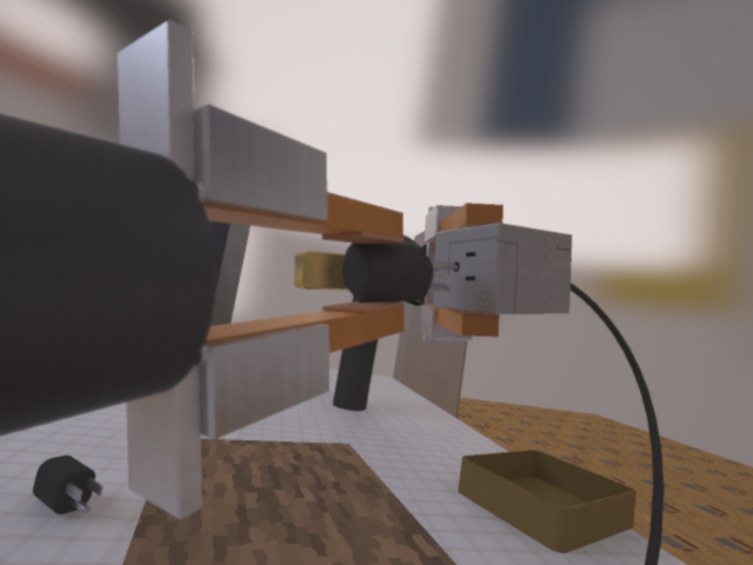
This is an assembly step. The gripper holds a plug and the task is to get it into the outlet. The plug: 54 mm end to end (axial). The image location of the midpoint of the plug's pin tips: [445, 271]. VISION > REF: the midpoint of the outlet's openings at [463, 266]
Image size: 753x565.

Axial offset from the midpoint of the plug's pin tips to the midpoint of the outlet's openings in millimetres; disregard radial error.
11.5 mm
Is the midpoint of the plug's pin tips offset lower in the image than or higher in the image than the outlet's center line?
lower
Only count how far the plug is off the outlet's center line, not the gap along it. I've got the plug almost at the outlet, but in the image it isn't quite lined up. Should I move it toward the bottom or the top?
top
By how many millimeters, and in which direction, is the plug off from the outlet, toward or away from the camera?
1.5 mm away from the camera
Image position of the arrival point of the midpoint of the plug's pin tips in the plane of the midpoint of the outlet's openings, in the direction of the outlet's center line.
[461, 272]
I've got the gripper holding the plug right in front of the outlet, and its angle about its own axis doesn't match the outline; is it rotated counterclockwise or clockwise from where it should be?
It's rotated 27.3° clockwise from where it should be.
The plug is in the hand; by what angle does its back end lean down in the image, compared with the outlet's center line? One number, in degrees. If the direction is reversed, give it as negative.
3.2
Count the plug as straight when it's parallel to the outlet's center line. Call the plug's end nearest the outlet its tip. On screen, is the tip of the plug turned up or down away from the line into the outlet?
up
